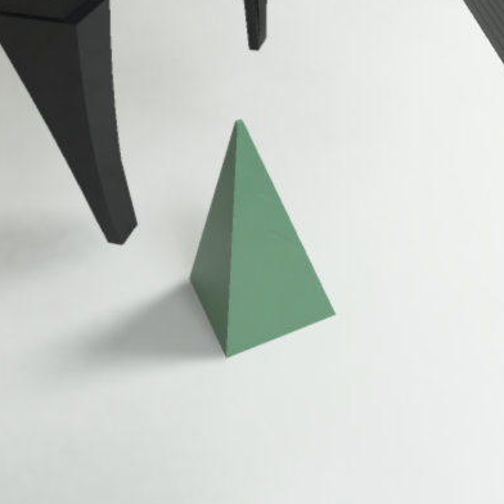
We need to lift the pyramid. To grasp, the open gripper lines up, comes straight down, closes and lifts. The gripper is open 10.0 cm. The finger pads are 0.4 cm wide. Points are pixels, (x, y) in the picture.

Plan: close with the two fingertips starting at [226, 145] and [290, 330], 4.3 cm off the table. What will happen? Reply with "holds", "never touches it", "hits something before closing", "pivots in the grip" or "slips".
holds
